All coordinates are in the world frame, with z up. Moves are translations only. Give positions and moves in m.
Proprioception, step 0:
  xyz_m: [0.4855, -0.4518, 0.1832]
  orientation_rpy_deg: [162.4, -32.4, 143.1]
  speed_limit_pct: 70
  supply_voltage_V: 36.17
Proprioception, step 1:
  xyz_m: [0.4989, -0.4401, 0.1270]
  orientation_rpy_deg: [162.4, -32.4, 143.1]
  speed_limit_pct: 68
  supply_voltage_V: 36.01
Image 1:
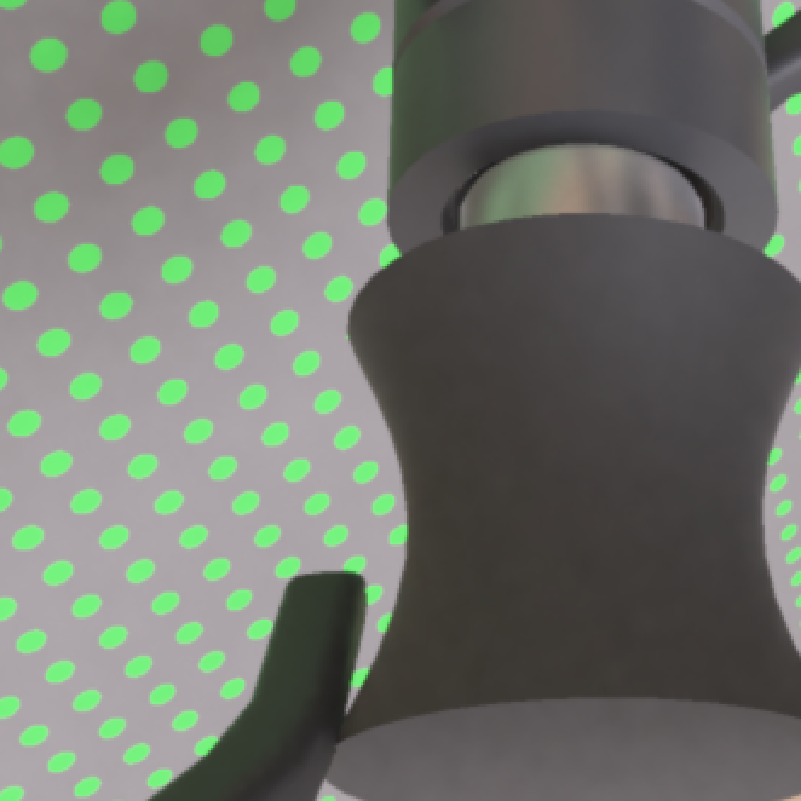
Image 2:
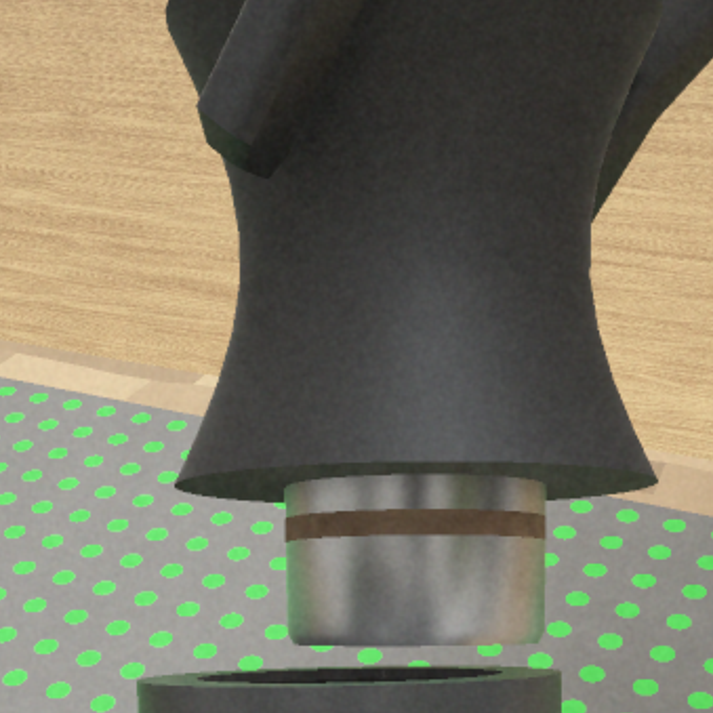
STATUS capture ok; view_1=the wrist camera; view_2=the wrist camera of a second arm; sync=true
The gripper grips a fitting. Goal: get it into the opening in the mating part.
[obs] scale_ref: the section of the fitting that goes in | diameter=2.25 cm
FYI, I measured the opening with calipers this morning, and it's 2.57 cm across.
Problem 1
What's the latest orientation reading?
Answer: [162.4, -32.4, 143.1]

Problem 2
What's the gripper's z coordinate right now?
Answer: 0.1270
